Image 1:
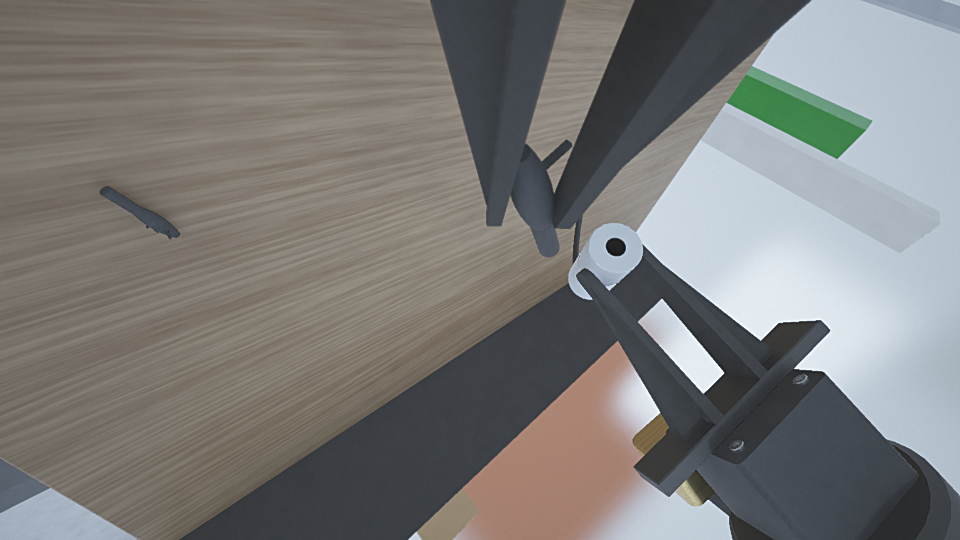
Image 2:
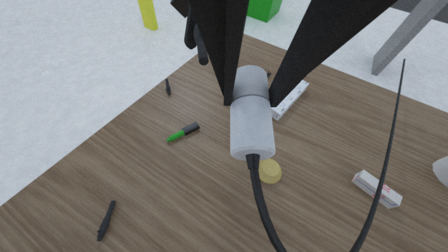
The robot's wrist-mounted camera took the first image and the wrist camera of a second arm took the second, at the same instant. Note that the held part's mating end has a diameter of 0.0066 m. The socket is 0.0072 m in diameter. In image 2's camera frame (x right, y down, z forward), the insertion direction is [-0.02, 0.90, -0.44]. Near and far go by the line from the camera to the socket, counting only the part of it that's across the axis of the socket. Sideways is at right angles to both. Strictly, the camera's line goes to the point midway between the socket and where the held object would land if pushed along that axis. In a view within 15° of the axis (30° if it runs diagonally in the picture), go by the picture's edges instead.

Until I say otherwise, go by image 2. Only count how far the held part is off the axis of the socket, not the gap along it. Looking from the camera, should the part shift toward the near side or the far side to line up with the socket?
Near side
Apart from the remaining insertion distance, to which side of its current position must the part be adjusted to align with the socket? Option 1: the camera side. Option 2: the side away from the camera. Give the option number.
1
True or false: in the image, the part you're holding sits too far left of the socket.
True
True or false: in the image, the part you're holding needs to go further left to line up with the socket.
False
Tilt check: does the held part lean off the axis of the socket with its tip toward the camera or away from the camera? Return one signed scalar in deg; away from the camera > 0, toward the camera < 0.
-10
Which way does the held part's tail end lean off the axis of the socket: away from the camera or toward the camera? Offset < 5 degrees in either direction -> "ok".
Away
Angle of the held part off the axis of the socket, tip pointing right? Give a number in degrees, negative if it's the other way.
10
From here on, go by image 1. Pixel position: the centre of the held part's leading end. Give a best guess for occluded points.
(549, 248)
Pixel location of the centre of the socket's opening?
(615, 246)
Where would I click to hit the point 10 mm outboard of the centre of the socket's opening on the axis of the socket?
(624, 237)
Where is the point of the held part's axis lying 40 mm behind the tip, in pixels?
(528, 183)
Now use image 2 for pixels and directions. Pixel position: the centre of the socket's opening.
(248, 78)
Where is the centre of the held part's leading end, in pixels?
(203, 61)
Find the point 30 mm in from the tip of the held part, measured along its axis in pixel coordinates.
(200, 38)
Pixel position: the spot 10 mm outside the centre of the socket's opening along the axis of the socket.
(247, 64)
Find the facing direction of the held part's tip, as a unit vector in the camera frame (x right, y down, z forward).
[0.15, 0.80, -0.58]
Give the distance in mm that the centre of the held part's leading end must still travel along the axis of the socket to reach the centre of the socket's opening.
23 mm
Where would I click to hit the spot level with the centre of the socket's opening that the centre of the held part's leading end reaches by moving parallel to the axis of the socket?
(201, 89)
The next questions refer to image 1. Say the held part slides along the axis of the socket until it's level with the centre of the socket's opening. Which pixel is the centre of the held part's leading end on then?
(541, 269)
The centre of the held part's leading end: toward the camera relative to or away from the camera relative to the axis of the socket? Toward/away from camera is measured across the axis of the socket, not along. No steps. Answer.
Toward
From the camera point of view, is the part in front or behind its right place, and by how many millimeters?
In front, 23 mm
